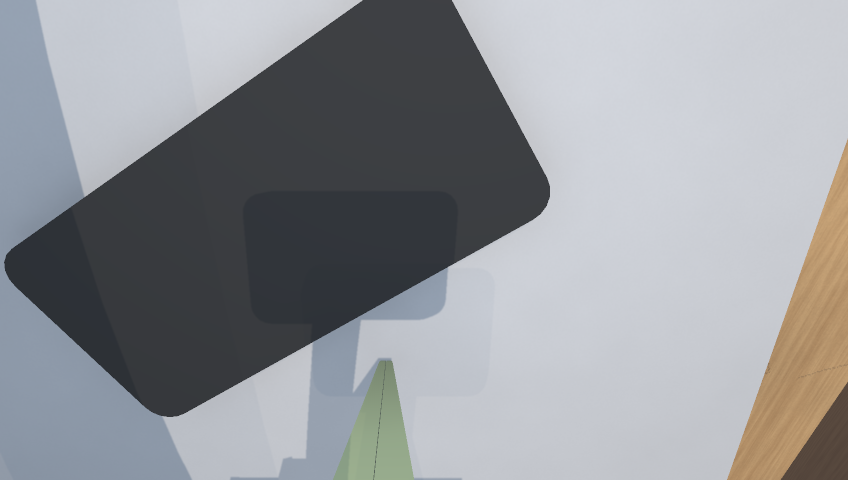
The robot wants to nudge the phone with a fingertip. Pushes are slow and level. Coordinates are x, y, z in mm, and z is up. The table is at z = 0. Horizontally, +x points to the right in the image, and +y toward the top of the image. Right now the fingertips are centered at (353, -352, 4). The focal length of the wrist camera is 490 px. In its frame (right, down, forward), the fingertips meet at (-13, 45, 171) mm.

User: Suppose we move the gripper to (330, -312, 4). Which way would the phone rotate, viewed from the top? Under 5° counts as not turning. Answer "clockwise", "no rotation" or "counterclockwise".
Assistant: no rotation
